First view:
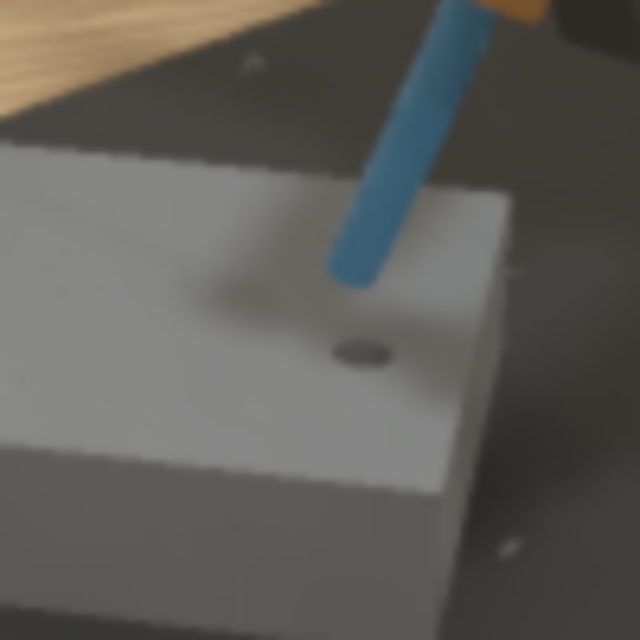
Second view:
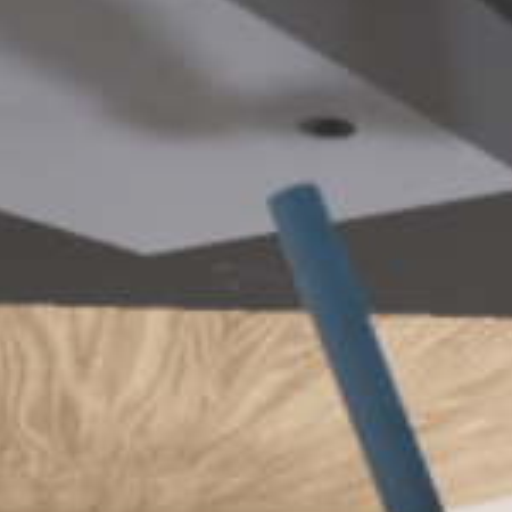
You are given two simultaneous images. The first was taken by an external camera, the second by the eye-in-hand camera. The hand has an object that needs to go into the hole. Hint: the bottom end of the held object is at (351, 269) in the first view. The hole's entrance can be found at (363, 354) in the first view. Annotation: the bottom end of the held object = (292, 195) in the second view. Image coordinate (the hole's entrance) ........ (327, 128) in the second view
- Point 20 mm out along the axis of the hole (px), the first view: (372, 156)
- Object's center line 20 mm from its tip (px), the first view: (425, 109)
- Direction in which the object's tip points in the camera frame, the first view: [-0.20, 0.76, 0.62]
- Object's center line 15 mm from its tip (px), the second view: (350, 345)
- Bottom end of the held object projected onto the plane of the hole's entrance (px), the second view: (294, 122)
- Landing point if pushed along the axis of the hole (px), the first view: (348, 339)

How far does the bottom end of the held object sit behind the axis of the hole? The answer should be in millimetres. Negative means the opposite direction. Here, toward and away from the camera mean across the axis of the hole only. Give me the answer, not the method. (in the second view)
-1.0

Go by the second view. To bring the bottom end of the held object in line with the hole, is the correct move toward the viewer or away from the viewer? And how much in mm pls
1.0 mm away

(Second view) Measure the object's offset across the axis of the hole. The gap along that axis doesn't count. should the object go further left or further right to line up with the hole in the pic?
further right

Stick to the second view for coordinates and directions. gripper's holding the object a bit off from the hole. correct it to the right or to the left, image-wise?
to the right

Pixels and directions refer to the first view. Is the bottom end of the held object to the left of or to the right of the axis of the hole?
Left

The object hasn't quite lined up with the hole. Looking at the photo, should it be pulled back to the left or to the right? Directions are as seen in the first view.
It should be pulled back to the right.
